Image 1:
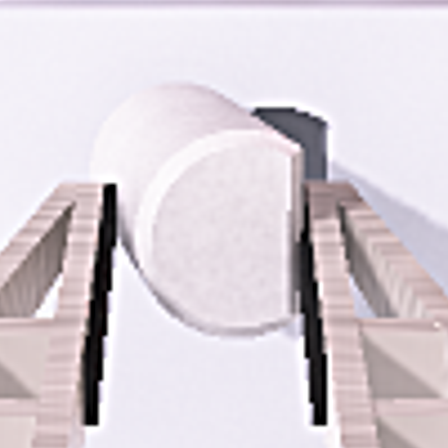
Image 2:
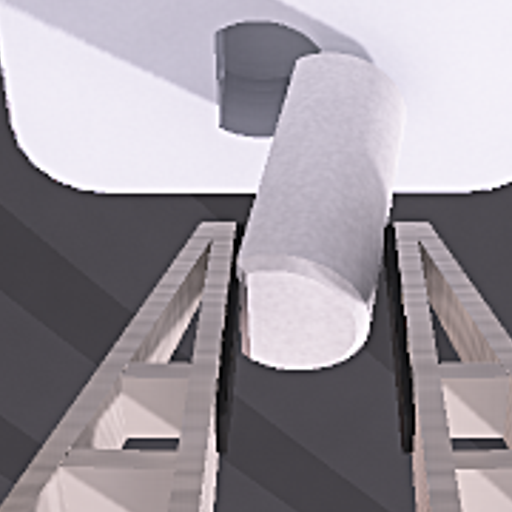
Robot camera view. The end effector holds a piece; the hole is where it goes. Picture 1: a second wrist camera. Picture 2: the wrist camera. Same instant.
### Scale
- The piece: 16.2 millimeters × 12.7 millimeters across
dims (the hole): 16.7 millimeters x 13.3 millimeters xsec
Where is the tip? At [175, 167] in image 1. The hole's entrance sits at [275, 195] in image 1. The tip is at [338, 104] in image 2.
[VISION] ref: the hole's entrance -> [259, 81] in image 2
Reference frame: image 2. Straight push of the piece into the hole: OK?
Not yet. Tilt the piece's tail end 9.8° right, pivoting on its tip. Shift the piece 9.2 mm left and 2.6 mm toward the camera. Then guide it straight in.
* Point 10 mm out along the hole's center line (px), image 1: [278, 215]
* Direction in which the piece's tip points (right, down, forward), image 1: [-0.16, -0.01, 0.99]
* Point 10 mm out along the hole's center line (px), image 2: [256, 134]
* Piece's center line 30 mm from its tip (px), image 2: [293, 286]
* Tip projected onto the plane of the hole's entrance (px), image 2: [337, 99]
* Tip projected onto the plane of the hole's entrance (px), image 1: [175, 166]
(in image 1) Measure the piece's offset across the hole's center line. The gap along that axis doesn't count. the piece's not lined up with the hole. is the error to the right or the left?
to the left
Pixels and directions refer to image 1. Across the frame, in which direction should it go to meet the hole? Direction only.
right
